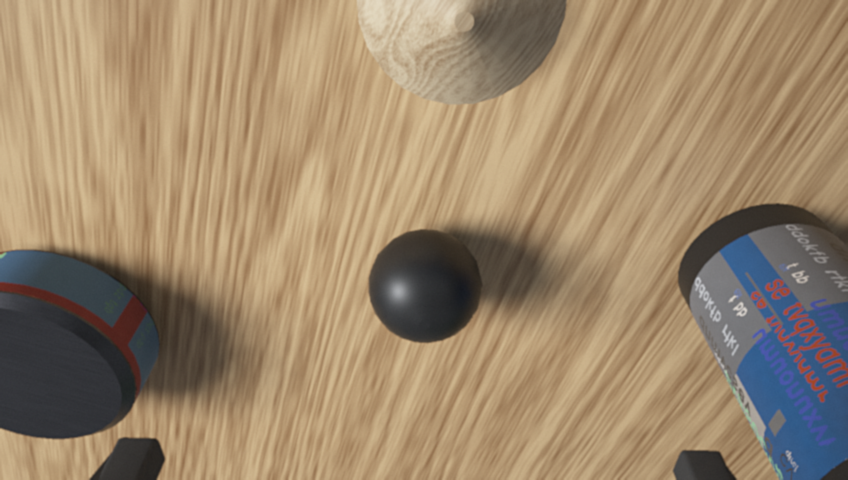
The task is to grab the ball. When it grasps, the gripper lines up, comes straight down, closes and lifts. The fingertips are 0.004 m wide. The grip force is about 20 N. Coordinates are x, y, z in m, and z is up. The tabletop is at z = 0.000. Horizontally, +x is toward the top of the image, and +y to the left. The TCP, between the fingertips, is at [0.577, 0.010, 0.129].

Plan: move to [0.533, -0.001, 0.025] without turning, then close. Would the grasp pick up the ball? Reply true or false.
true

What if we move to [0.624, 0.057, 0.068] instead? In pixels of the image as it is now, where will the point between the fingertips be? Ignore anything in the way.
[224, 108]
